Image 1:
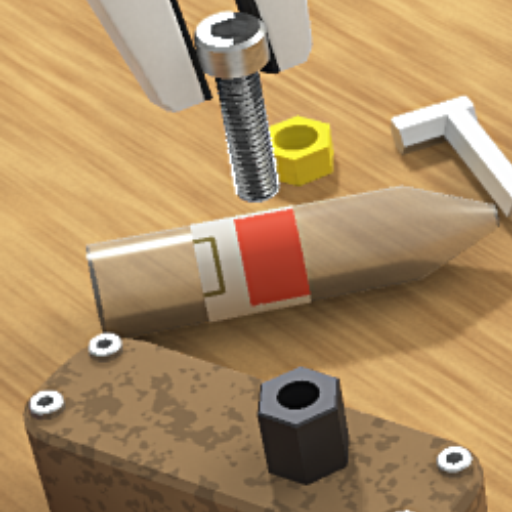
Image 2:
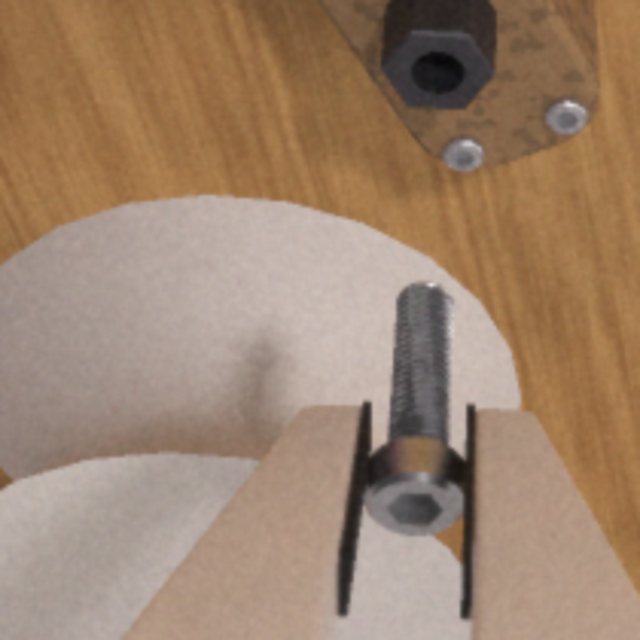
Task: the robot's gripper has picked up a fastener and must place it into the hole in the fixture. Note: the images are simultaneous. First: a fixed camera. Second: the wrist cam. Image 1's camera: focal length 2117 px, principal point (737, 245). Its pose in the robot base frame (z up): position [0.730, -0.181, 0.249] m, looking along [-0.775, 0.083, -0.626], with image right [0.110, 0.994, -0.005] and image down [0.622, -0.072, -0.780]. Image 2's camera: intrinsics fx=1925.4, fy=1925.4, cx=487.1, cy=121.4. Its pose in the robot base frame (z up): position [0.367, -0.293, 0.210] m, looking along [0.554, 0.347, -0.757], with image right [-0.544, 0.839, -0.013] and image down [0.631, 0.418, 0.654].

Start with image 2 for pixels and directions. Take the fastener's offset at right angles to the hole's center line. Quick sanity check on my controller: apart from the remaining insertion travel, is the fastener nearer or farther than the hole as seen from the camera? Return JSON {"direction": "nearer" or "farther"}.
{"direction": "nearer"}
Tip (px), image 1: (258, 191)
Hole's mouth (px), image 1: (298, 394)
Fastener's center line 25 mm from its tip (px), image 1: (230, 38)
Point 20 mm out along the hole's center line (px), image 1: (279, 292)
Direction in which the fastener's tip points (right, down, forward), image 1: [0.00, 0.78, 0.63]
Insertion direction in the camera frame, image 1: [0.00, 0.78, 0.63]
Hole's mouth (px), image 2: (437, 73)
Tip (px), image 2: (425, 300)
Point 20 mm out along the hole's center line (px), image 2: (431, 188)
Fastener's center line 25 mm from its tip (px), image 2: (415, 495)
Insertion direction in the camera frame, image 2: [0.01, -0.65, 0.76]
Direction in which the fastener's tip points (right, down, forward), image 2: [0.01, -0.65, 0.76]
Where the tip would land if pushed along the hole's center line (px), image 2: (437, 67)
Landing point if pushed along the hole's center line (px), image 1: (295, 392)
